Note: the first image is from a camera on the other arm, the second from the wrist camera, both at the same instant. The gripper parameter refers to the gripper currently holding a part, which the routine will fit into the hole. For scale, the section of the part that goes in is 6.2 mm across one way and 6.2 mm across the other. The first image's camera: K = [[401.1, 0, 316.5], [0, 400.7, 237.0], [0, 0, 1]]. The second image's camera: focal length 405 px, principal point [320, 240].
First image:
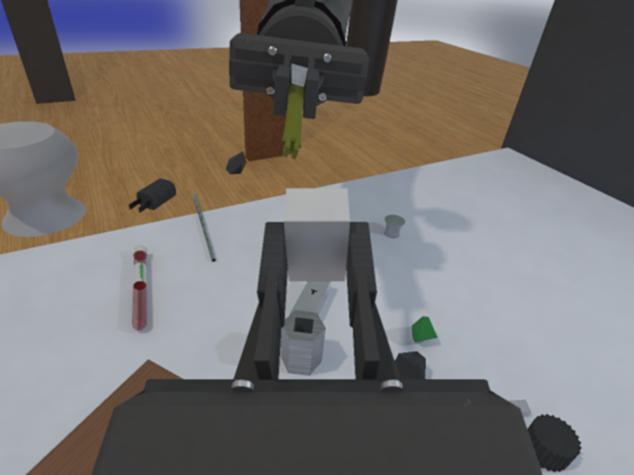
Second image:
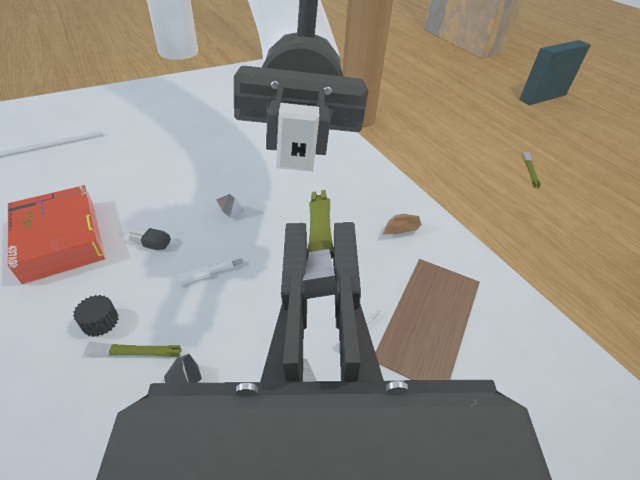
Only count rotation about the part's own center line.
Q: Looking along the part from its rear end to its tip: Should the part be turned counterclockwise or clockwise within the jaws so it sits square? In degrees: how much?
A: clockwise, 10.1°
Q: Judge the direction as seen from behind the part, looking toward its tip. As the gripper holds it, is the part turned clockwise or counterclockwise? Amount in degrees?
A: counterclockwise, 10.1°
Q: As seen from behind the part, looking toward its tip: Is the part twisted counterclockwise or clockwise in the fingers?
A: counterclockwise
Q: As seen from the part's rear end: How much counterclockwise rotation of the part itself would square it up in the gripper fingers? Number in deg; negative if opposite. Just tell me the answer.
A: -10.1
